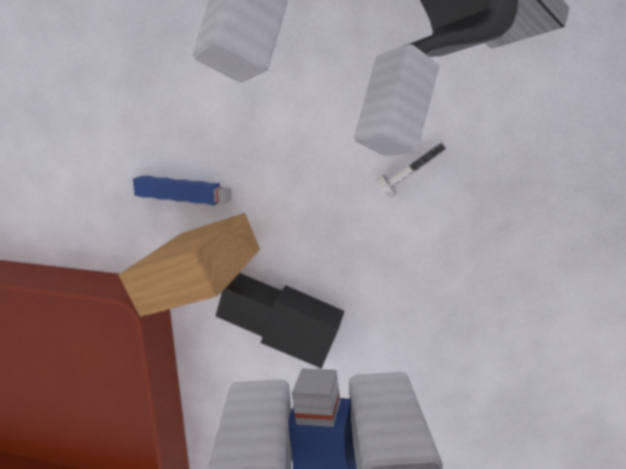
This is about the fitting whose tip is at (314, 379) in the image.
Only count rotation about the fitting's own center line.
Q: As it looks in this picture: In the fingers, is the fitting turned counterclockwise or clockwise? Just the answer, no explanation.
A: clockwise
